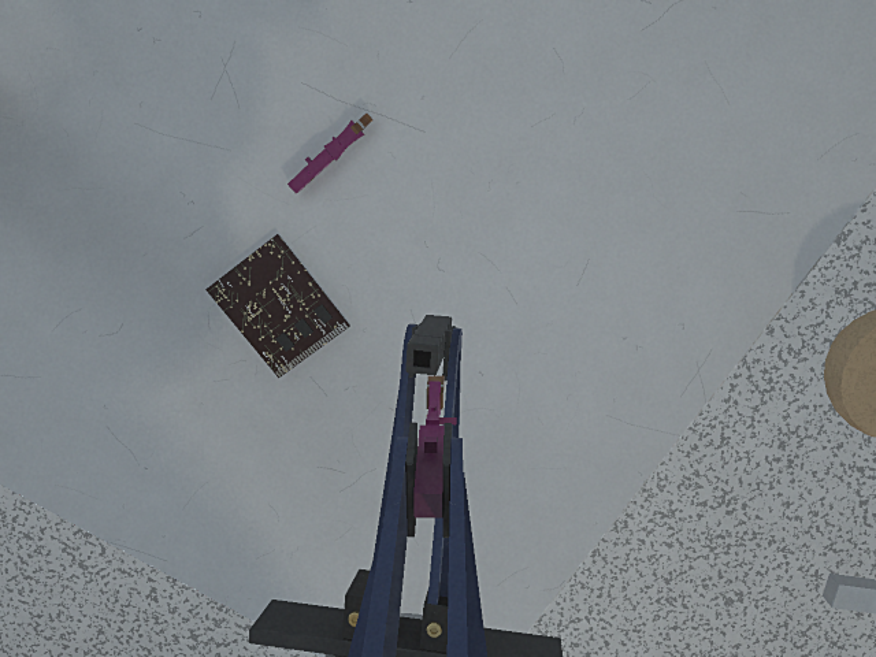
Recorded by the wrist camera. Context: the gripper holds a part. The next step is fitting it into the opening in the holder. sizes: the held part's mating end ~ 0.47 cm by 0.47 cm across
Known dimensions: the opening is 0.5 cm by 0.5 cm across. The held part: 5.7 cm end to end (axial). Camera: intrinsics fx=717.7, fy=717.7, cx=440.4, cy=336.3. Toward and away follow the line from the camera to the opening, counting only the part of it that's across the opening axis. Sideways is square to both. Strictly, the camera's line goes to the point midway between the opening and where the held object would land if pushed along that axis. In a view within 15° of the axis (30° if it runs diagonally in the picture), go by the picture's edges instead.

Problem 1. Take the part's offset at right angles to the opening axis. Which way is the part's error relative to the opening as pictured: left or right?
Right
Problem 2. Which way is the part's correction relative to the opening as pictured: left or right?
Left
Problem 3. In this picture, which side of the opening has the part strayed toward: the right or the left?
It has strayed toward the right.
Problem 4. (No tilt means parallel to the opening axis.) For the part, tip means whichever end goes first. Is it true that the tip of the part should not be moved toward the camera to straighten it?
Yes
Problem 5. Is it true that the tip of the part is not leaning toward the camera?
No
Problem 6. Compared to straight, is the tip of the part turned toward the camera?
Yes
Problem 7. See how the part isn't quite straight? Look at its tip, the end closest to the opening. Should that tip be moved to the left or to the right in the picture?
Right
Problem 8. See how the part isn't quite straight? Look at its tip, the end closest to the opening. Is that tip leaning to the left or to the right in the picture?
Left
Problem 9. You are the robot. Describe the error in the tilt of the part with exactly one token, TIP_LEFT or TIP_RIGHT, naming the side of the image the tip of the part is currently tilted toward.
TIP_LEFT
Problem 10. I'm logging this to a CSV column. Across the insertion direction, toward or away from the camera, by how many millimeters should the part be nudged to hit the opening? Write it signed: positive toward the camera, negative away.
1.2
